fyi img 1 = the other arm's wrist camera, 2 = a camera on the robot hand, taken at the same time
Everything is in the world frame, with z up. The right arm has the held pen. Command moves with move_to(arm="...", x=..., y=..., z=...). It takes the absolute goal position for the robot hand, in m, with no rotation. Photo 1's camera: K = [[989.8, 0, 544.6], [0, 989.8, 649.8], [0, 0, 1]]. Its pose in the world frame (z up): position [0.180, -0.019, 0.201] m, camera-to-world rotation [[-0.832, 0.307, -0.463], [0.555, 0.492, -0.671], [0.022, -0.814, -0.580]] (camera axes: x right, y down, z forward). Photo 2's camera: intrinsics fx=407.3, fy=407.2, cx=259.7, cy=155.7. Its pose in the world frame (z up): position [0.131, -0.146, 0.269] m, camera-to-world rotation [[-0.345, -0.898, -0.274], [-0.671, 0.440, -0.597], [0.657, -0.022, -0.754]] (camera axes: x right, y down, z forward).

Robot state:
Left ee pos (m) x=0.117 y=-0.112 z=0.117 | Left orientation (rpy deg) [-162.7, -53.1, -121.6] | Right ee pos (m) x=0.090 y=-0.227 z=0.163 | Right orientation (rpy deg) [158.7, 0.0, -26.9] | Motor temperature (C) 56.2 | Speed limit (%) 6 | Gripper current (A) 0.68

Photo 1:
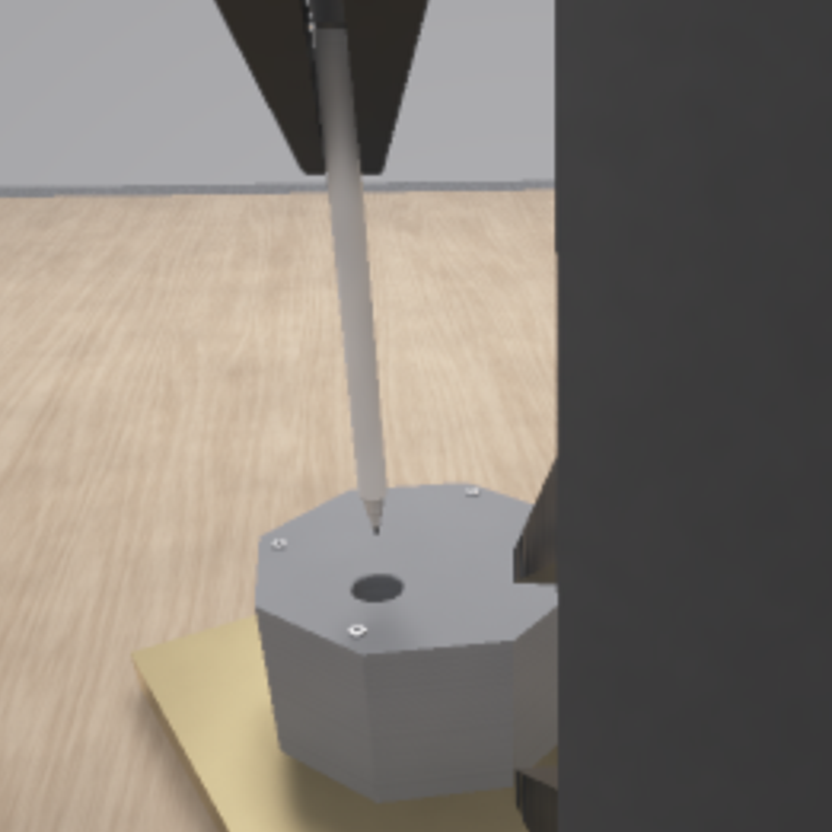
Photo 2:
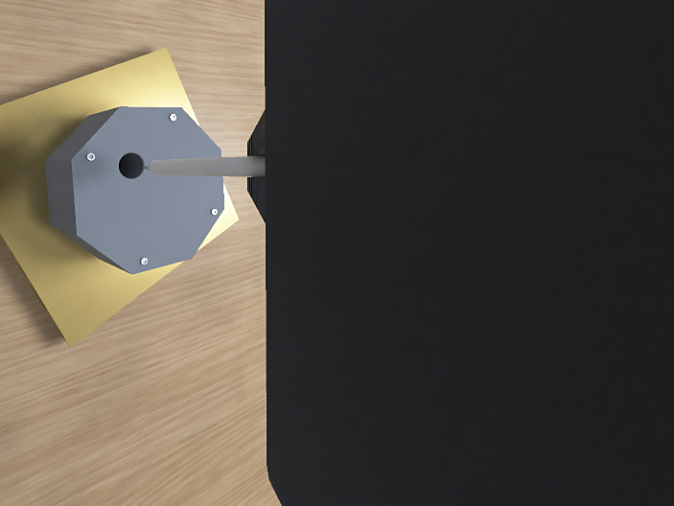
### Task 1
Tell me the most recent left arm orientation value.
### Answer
[-162.7, -53.1, -121.6]
